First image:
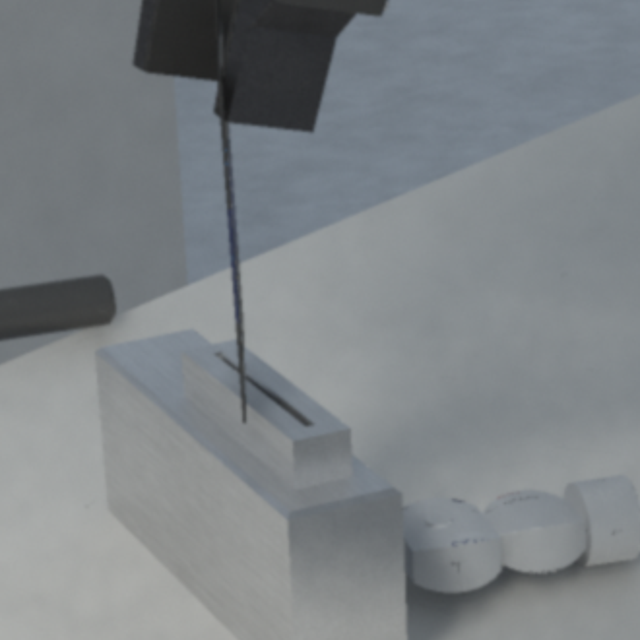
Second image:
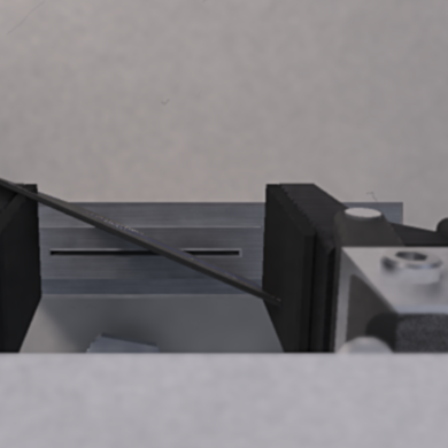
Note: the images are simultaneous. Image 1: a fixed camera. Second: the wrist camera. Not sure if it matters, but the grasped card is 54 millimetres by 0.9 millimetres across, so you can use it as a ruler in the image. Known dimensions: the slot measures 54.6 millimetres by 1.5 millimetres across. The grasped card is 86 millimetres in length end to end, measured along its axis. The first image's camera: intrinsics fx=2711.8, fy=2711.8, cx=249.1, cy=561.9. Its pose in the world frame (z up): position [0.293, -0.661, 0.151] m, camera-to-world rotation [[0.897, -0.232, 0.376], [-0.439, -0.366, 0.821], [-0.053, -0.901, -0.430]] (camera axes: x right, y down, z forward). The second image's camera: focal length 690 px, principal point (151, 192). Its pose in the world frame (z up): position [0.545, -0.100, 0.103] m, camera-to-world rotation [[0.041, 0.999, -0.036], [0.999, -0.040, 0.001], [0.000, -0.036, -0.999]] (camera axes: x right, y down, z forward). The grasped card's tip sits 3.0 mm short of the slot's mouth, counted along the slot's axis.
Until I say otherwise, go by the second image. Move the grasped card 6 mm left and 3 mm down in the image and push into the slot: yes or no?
No. Swing the grasped card's rear end 5° right and 3° down in the image, pivoting on its leading end. Roll it 23° counterclockwise, as seen from its rear end. Then make that move, and slide it straight in.
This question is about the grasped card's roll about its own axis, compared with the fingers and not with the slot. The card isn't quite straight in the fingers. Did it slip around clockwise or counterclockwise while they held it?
It slipped around clockwise, 23 degrees.
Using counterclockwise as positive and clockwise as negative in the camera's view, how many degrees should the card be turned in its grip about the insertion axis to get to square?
+23°
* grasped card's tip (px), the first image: (243, 370)
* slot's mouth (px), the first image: (262, 387)
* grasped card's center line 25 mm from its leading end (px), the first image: (236, 278)
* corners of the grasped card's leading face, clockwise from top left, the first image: (240, 324), (243, 323), (246, 420), (242, 421)
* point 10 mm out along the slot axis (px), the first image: (260, 349)
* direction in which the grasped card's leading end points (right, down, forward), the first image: [0.06, 0.85, 0.52]
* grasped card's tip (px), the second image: (164, 244)
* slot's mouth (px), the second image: (144, 253)
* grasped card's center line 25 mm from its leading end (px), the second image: (157, 243)
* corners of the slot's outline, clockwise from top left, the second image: (53, 250), (236, 250), (236, 255), (53, 255)
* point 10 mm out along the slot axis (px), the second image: (144, 254)
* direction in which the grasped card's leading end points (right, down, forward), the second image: [0.09, 0.09, 0.99]
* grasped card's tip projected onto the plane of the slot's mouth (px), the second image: (164, 244)
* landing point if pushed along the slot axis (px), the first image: (243, 382)
